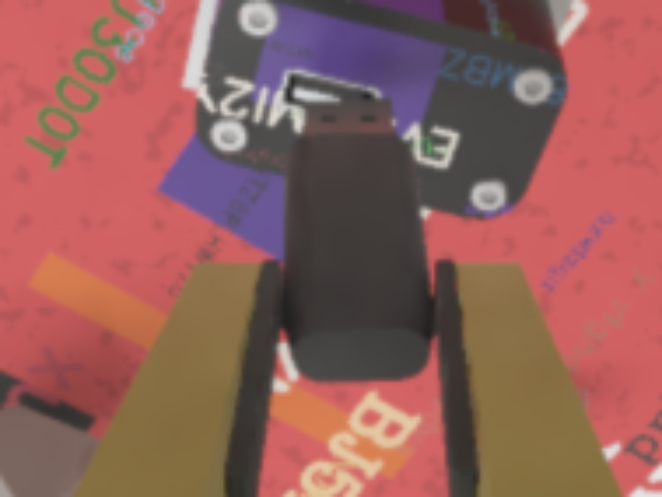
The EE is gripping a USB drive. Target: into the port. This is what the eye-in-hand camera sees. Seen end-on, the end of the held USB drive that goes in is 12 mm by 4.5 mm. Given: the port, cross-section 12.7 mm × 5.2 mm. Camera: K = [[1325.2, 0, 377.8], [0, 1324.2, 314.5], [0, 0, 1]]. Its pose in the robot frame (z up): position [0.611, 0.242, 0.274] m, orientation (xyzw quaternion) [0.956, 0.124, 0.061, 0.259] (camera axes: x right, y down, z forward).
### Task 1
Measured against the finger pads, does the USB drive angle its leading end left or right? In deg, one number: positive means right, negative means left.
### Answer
-3
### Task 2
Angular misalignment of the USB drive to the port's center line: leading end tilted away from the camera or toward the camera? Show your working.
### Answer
If it were straight, the USB drive would be seen about 30° from end-on
It's seen about 28° from end-on
Its tail end leans 30 - 28 = 2° toward the camera, so its leading end points away from the camera
So: Away
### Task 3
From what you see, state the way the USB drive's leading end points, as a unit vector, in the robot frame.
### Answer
[-0.02, 0.11, -0.99]
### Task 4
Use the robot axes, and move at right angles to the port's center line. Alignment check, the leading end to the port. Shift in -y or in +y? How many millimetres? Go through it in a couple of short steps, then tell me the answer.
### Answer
Move right ≈ -2.6 mm, along [0.97, 0.23, 0.04]
Move away from the camera ≈ 1.8 mm, along [0.24, -0.96, -0.15]
y: -2.6 × 0.23 + 1.8 × -0.96 = -2.3 mm
So: -y, 2.3 mm
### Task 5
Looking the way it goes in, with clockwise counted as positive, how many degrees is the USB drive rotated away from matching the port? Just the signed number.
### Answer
-16
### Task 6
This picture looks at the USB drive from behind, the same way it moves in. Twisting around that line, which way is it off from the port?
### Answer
Counterclockwise.
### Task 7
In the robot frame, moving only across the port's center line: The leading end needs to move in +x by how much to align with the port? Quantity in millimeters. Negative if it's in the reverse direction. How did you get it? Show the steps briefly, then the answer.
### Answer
Move right ≈ -2.6 mm, along [0.97, 0.23, 0.04]
Move away from the camera ≈ 1.8 mm, along [0.24, -0.96, -0.15]
x: -2.6 × 0.97 + 1.8 × 0.24 = -2.1 mm
So: -2.1
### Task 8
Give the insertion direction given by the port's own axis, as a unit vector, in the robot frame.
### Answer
[0.00, 0.15, -0.99]
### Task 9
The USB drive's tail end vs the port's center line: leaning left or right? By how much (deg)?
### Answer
Right, 2 deg
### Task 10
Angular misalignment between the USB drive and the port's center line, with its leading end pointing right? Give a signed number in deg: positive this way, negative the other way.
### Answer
-2
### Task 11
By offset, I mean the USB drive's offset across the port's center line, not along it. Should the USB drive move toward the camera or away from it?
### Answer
away
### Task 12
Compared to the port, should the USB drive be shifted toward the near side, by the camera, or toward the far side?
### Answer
Toward the far side, 1.8 mm.
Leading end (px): (347, 113)
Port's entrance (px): (329, 97)
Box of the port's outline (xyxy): [280, 70, 377, 123]
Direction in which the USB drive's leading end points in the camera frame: [-0.05, -0.60, 0.80]
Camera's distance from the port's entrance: 18.8 cm
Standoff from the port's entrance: 7.2 mm
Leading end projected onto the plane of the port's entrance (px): (347, 87)
